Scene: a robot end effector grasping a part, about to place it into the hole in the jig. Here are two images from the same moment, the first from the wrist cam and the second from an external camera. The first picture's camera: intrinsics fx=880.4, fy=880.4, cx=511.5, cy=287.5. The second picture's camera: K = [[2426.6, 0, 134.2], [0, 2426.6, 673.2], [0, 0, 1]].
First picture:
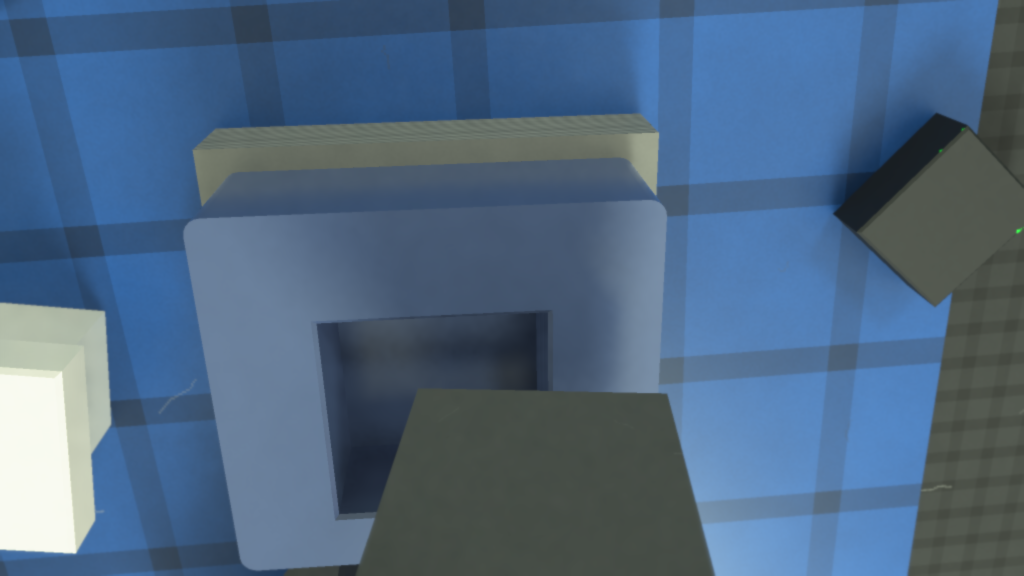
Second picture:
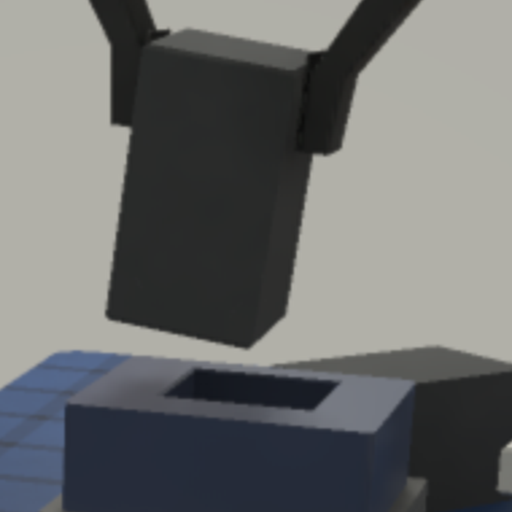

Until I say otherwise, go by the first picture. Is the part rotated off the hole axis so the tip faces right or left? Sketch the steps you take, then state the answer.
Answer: Tip at (540, 494)
20 mm back along its center line: (538, 566)
If it were straight, that would be at (553, 572)
The difference has a component of 14.6 px left
At about 6.46 px/mm, that's 14.6 / 6.46 = 2.3 mm
Its rear end leans asin(2.3 / 20) = 7° that way, so its tip points right
=> Right
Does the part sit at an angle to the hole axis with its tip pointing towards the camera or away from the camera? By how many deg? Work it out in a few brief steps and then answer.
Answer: If it were straight, the part would be seen about 36° from end-on
It's seen about 33° from end-on
Its rear end leans 36 - 33 = 3° towards the camera, so its tip points away from the camera
=> 3° away
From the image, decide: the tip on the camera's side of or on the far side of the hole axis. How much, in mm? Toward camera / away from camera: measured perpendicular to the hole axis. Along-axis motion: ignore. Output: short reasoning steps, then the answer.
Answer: The first picture: tip at (540, 494), hole at (439, 419)
The second picture: tip at (196, 319), hole at (250, 388)
Let g be the gap along the axis, d the offset away from the first picture's camera, and s the offset to the right in the first picture
s ≈ 17.4 mm
In the first picture it looks 12.9 mm out along the axis: 0.52 g + 0.85 d - 0.08 s = 12.9
In the second picture it looks 18.1 mm out along the axis: 0.98 g + 0.19 d + 0.03 s = 18.1
Solving: g = 16.7 mm, d = 6.6 mm
=> 6.6 mm to the far side
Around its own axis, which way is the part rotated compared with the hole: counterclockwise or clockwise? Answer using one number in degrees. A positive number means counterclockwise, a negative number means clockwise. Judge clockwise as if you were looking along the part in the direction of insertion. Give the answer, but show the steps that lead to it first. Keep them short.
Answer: Across its tip, its midline runs from (430, 491) to (652, 497)
Matched to the hole, that would run from (430, 493) to (652, 495)
So it's rolled about 1° clockwise
=> -1
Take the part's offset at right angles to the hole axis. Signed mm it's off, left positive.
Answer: -17.4 mm
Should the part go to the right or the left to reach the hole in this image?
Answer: The left
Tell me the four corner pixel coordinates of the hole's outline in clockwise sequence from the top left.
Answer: (315, 325), (548, 314), (549, 504), (338, 516)
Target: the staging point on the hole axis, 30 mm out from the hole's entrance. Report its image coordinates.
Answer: (437, 519)
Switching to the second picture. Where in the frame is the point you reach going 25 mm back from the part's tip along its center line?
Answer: (210, 231)
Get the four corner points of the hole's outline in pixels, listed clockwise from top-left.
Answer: (158, 395), (194, 368), (338, 381), (311, 410)
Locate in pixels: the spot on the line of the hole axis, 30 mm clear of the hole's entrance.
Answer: (257, 279)
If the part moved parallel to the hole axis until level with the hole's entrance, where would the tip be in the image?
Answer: (193, 378)
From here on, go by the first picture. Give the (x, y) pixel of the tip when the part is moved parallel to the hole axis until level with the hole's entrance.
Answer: (532, 442)
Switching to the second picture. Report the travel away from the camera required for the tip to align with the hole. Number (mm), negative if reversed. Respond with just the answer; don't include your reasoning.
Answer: -9.8
